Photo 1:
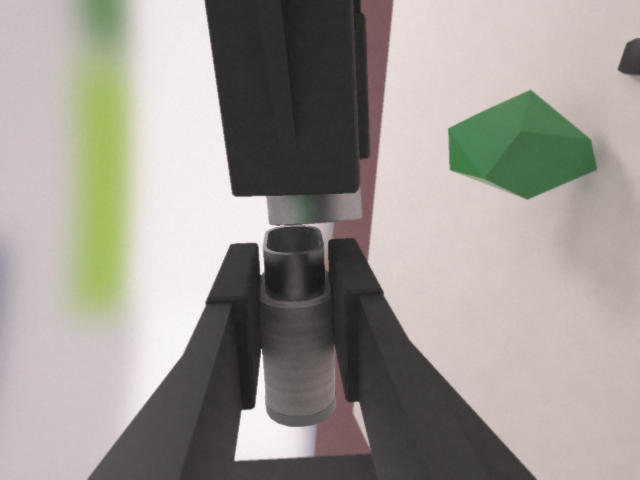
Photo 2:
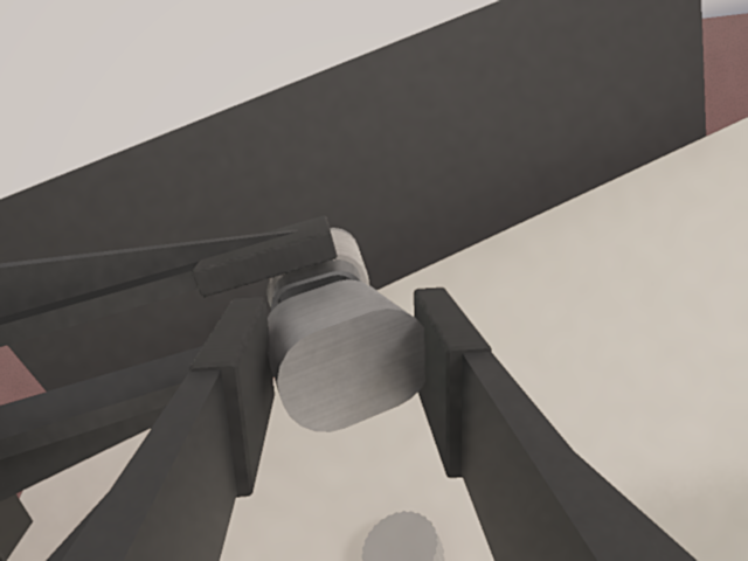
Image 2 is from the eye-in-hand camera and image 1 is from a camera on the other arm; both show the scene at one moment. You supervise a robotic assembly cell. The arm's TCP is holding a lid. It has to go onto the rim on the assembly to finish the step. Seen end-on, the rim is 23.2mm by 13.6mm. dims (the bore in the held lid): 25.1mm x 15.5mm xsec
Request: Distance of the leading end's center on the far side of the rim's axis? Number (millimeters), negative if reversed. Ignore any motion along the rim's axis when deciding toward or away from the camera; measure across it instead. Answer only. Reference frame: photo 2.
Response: 5.0

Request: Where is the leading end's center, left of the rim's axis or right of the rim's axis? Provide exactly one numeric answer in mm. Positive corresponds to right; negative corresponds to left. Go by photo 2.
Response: 1.4

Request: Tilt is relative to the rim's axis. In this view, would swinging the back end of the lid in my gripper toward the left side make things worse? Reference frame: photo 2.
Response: No

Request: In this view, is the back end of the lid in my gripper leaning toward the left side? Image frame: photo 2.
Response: No

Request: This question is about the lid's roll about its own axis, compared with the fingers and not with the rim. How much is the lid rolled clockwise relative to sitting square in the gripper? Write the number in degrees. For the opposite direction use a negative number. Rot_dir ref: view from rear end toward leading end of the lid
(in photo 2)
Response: -13

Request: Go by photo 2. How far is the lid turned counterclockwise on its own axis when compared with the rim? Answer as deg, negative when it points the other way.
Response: -1
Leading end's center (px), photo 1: (314, 219)
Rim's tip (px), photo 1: (293, 238)
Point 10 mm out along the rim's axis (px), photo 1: (291, 195)
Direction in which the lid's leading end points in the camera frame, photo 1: [0.08, 0.99, 0.12]
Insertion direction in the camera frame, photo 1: [0.02, 0.95, 0.31]
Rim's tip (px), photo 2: (319, 303)
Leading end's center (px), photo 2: (326, 328)
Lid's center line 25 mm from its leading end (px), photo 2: (353, 364)
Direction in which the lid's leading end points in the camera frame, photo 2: [-0.31, -0.21, 0.93]
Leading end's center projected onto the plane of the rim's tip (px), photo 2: (326, 322)
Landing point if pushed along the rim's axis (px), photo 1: (315, 237)
